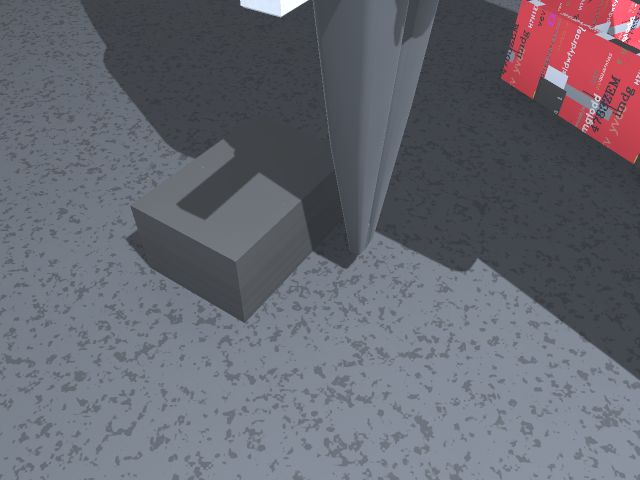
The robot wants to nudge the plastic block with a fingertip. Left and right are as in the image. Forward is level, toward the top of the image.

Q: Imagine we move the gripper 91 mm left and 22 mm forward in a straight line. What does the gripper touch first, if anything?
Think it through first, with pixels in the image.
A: Path of the gripper's tip: (361, 246) to (163, 211)
Height above the table: 16 mm to 16 mm
After 22 mm, a finger hits the plastic block at (317, 185).
Answer: The plastic block
